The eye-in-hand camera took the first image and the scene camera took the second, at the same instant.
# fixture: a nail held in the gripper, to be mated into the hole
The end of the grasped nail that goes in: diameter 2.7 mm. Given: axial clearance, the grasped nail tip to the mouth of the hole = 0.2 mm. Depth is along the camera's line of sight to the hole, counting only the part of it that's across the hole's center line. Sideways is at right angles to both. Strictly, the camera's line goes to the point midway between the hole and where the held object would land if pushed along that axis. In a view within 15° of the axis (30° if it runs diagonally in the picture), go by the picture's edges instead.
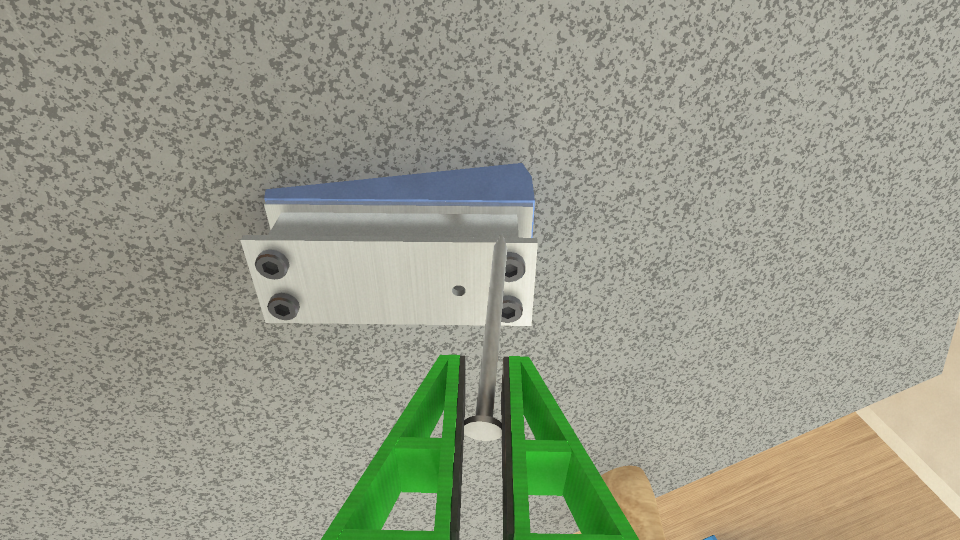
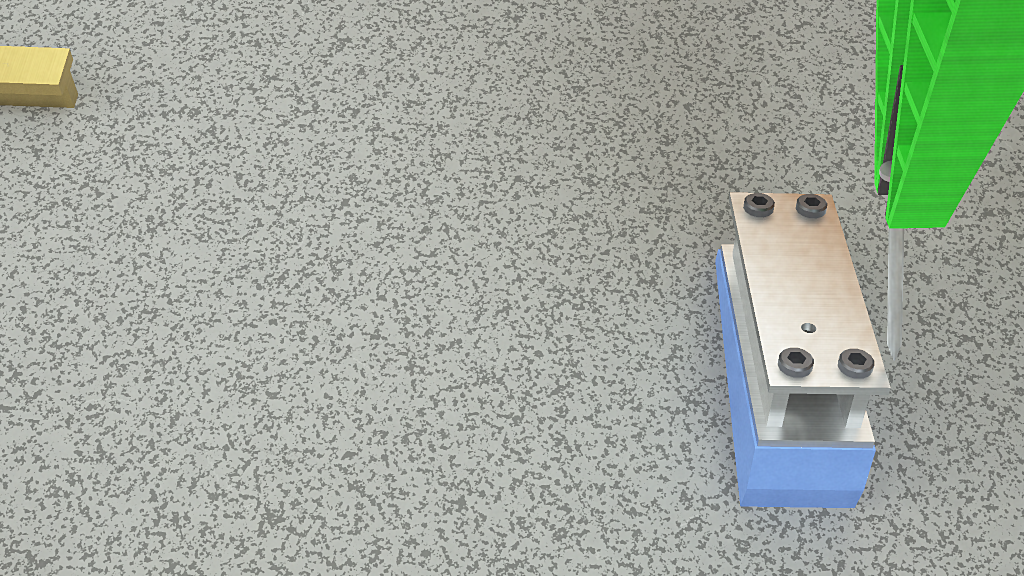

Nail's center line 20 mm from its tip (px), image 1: (494, 312)

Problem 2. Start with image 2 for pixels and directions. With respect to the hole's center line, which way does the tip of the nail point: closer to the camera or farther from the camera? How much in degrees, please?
0.6 degrees closer
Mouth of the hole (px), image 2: (808, 328)
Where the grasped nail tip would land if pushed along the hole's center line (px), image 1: (501, 233)

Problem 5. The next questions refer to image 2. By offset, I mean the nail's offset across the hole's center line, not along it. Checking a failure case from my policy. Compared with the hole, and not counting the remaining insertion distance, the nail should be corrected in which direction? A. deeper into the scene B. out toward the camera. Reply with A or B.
A

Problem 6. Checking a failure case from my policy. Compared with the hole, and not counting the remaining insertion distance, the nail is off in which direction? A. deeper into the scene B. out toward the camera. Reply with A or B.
B
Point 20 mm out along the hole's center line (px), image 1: (453, 358)
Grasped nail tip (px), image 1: (501, 234)

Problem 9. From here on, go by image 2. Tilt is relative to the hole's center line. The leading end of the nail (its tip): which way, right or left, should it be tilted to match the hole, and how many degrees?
Left, 11.1°

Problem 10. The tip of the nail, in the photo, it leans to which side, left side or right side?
right
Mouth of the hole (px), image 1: (458, 290)
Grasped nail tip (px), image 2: (894, 360)

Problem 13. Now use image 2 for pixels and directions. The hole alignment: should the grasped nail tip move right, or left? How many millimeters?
17 mm left

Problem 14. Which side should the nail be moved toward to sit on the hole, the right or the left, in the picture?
left
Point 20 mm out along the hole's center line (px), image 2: (827, 247)
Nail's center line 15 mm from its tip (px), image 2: (895, 296)
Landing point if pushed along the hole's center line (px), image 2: (893, 360)
